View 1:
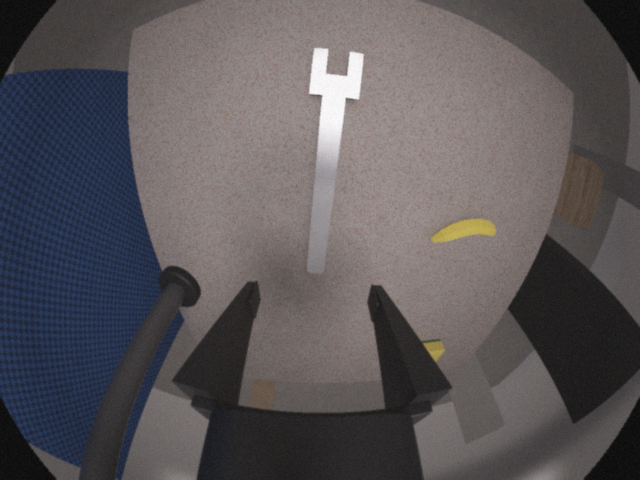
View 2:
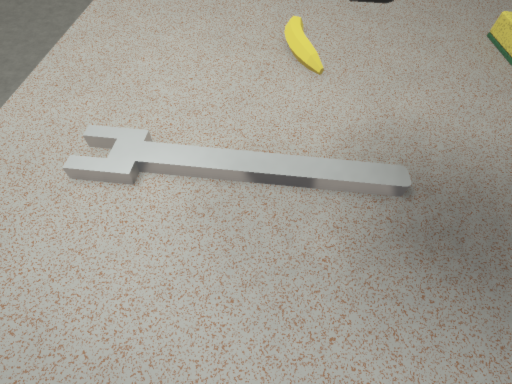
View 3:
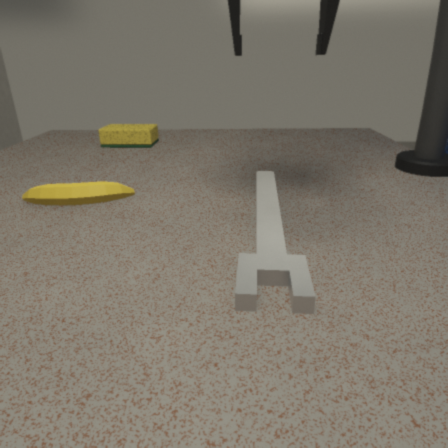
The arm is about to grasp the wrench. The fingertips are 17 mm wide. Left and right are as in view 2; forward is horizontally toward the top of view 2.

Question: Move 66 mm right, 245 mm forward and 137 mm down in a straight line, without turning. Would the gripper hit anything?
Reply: No
